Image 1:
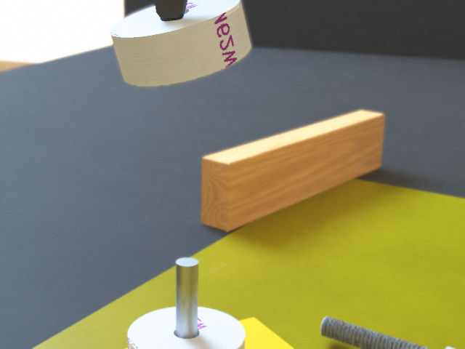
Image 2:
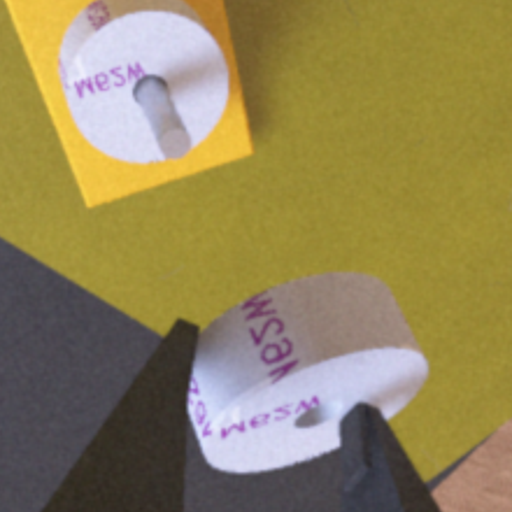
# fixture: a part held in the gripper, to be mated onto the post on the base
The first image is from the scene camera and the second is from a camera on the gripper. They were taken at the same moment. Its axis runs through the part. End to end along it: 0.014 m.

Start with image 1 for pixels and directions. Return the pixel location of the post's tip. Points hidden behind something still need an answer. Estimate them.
[187, 261]
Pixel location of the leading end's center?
[187, 61]
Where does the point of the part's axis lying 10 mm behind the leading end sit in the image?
[178, 28]
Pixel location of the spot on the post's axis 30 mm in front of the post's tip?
[187, 171]
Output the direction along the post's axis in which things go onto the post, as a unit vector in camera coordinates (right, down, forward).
[-0.02, 0.96, 0.28]
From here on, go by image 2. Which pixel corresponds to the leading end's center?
[286, 341]
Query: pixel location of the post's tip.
[176, 144]
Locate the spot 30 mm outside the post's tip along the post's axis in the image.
[213, 222]
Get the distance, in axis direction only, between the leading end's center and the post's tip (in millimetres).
64.3
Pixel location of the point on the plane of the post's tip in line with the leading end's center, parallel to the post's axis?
[190, 147]
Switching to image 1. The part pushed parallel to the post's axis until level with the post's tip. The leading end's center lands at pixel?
[185, 266]
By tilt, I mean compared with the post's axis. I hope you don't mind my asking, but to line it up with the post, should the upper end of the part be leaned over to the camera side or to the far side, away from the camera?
Far side
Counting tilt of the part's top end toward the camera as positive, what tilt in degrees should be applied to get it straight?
-7.8°
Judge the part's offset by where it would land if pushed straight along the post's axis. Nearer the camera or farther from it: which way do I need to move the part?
Farther from it.
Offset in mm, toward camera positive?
3.3 mm
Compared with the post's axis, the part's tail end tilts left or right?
Left
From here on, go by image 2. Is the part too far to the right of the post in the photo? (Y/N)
Y
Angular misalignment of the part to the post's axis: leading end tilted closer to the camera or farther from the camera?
Closer
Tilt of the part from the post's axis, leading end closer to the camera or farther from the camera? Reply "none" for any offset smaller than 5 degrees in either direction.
Closer
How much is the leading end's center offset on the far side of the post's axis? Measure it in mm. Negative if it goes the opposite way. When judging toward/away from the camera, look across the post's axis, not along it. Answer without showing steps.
2.3
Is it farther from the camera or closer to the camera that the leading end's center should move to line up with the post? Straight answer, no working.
Closer
